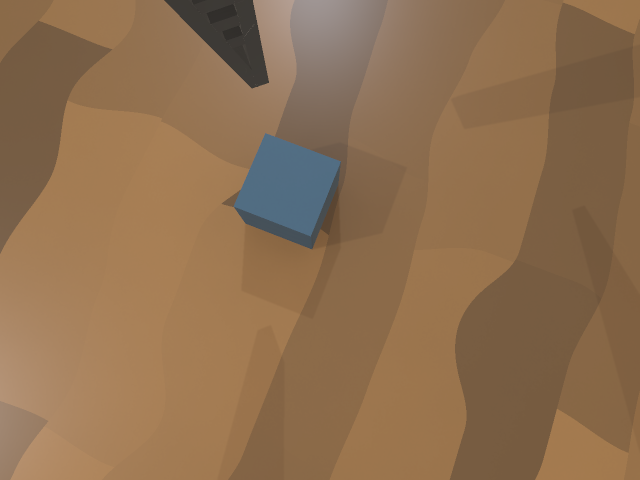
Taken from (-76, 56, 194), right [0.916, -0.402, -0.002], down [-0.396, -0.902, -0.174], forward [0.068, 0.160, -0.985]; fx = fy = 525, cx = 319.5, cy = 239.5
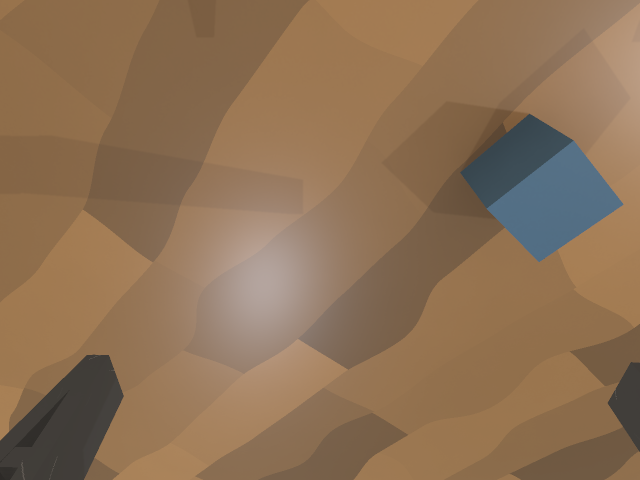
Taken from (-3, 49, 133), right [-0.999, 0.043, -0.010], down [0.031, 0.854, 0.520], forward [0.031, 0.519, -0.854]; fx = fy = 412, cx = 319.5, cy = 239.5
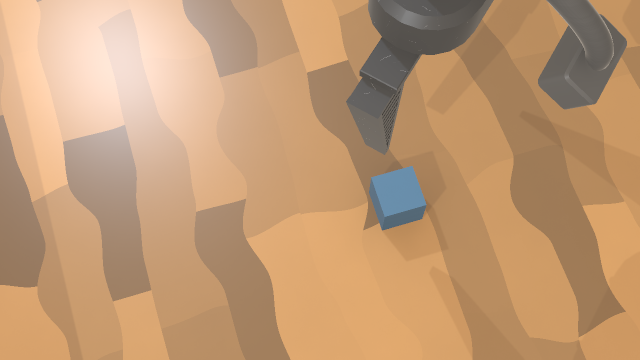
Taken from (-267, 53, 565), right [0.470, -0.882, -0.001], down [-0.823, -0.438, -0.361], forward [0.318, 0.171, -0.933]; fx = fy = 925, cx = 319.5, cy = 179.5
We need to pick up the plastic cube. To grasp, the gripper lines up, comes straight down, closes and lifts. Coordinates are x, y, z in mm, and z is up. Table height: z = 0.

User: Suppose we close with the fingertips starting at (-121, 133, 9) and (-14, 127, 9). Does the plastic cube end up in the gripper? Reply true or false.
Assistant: false
